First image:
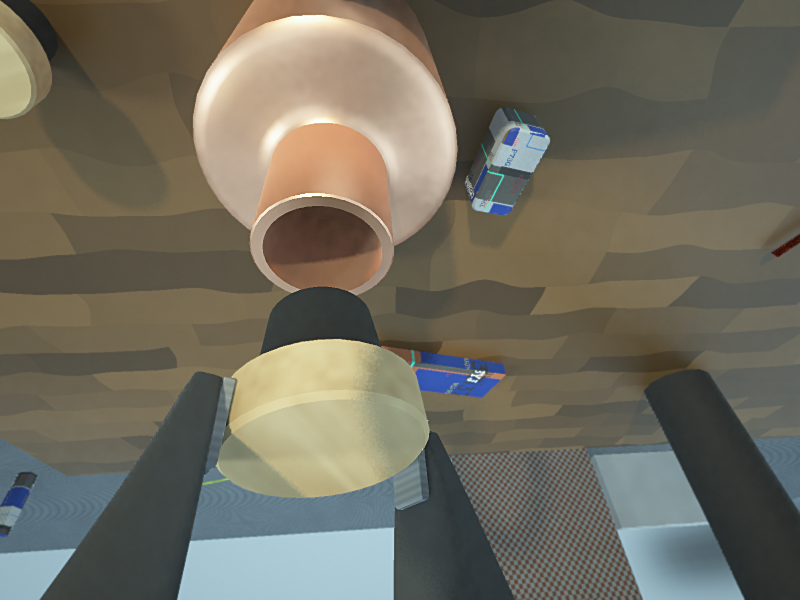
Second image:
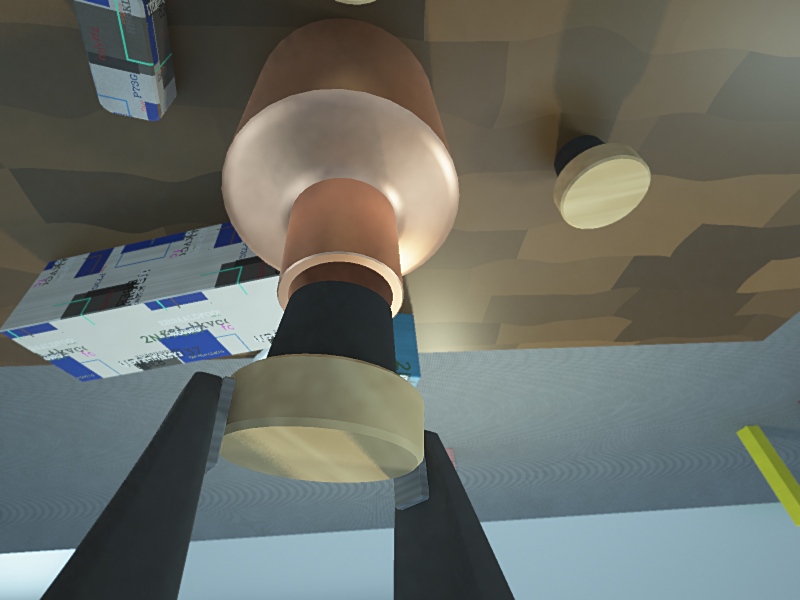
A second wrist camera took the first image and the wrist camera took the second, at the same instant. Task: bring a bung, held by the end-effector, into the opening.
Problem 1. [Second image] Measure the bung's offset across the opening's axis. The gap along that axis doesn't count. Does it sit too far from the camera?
No.
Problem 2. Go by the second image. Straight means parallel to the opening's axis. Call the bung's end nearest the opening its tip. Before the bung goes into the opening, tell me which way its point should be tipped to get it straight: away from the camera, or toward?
Away
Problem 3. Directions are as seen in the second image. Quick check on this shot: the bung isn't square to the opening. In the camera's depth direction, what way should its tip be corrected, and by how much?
Away from the camera, 5.5°
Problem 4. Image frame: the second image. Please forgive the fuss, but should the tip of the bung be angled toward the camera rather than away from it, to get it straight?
No
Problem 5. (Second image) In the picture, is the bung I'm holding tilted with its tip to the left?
No
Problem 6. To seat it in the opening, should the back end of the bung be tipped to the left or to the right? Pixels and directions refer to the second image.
right
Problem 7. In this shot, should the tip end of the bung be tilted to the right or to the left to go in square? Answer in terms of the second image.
It should be tilted to the left.
